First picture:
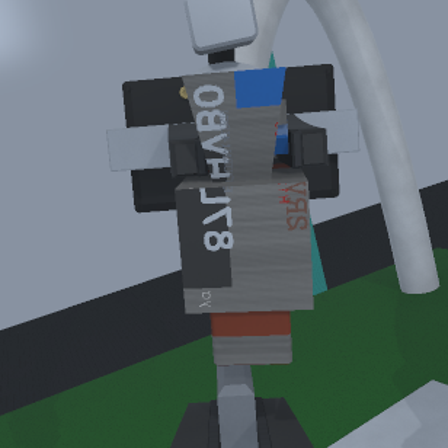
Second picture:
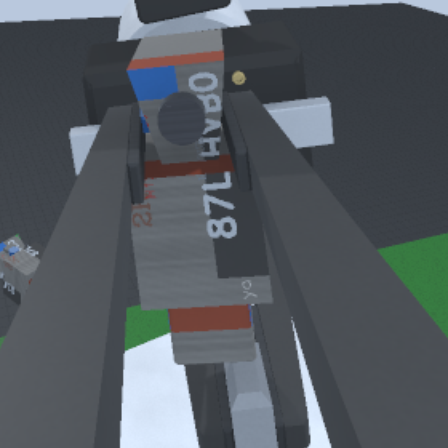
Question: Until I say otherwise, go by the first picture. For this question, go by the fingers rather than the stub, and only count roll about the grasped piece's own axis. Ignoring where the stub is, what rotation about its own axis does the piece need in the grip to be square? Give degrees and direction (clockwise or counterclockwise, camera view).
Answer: 5° counterclockwise
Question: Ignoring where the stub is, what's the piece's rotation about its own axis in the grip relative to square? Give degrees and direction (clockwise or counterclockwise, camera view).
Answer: 5° clockwise
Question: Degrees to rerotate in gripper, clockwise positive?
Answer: -5°
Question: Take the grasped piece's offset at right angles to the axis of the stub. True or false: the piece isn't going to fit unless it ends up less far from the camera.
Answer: False
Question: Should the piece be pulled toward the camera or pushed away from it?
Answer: pushed
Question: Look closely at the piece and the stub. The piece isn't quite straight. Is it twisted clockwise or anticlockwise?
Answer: clockwise
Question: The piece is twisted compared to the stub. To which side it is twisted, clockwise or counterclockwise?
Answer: Clockwise
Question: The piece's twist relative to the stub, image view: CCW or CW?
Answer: CW
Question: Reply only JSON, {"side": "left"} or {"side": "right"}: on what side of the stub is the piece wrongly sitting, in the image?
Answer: {"side": "right"}
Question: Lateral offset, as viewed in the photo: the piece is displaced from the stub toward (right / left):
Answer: Right
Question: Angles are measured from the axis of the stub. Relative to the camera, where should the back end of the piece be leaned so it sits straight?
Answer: Away from the camera
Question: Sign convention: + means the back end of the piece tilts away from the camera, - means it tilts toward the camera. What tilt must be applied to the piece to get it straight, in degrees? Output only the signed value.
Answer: +3
